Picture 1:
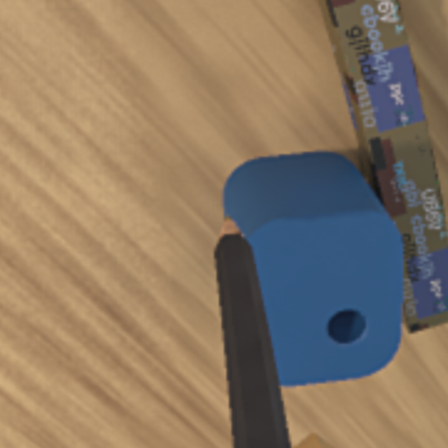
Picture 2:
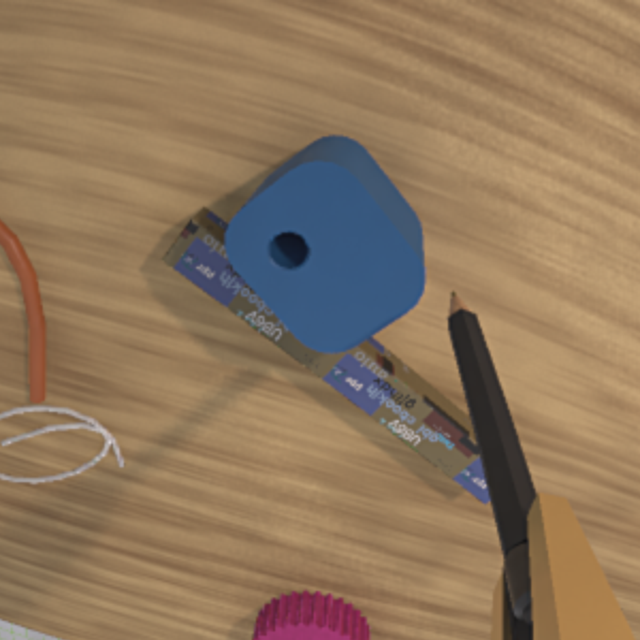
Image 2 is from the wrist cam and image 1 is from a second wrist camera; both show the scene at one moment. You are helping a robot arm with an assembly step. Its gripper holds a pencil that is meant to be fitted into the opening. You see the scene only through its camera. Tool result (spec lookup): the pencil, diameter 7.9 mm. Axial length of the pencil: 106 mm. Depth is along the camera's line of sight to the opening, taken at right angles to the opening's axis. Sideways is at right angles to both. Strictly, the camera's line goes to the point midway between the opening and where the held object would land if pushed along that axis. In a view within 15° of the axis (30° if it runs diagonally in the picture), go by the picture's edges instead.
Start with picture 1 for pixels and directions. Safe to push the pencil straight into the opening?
No. Swing the pencil's back end 3 degrees farther from the camera, pivoting on its leading end. Move the pencil 17.7 mm right and 39.4 mm farther from the camera. Then slide it straight in.
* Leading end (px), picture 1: (227, 216)
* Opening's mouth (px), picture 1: (347, 328)
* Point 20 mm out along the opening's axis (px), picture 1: (366, 374)
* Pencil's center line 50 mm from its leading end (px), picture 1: (244, 323)
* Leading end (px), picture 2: (453, 292)
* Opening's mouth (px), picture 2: (288, 251)
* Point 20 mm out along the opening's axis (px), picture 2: (274, 279)
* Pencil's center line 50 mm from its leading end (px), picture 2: (483, 393)
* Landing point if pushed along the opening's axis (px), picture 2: (453, 292)
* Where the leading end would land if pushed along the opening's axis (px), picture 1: (227, 216)
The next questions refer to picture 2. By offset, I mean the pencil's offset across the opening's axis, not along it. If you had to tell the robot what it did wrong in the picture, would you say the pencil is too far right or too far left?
I'd say it's too far right.
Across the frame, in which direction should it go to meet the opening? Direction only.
left
